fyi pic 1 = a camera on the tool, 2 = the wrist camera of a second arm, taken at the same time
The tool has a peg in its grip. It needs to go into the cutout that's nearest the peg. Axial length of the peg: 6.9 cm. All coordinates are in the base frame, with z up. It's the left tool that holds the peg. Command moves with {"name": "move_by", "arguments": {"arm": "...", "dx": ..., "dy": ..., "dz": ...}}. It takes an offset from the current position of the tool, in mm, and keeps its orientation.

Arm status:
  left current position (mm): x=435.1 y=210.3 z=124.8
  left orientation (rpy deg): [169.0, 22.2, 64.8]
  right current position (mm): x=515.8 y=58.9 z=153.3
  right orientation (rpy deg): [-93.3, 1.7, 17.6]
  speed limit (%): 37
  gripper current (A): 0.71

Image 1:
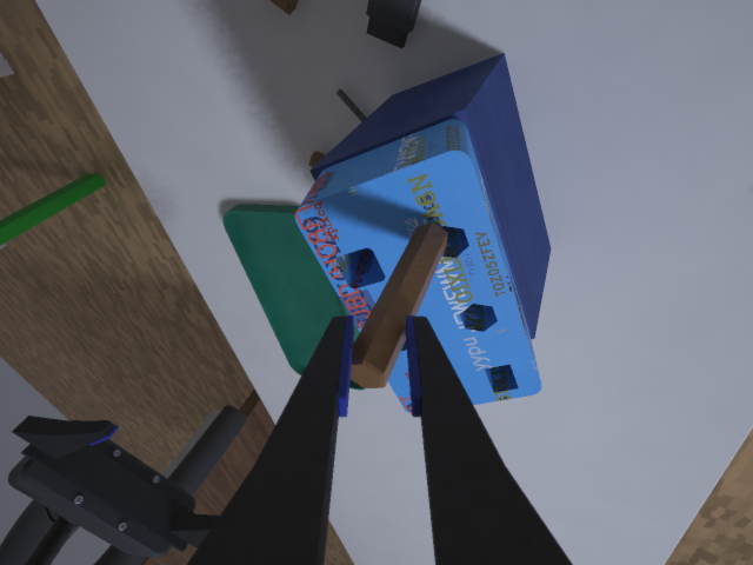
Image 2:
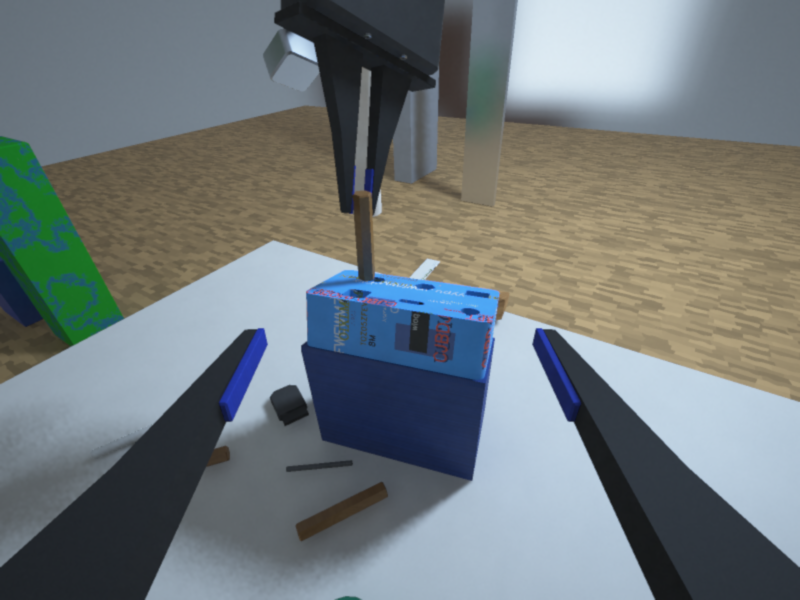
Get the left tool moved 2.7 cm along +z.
{"name": "move_by", "arguments": {"arm": "left", "dx": 0.0, "dy": 0.0, "dz": 27.0}}
